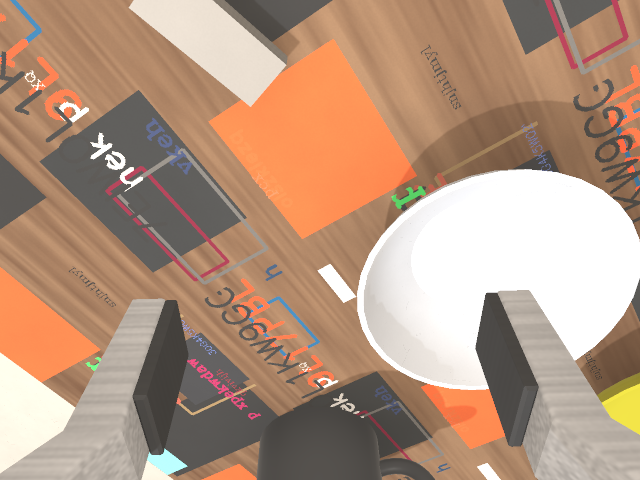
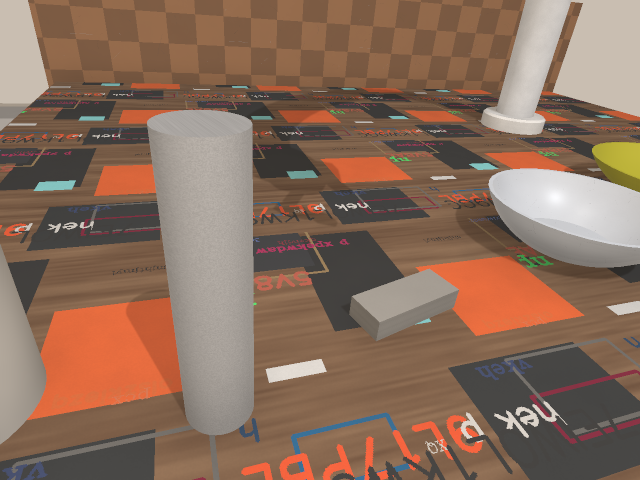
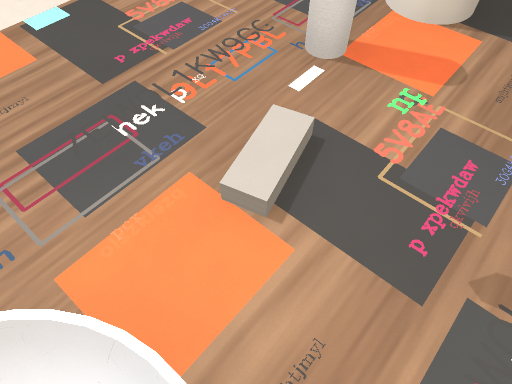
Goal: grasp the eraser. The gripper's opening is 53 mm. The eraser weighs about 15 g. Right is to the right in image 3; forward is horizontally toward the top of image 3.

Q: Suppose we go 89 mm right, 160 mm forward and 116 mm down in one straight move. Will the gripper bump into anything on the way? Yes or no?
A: Yes
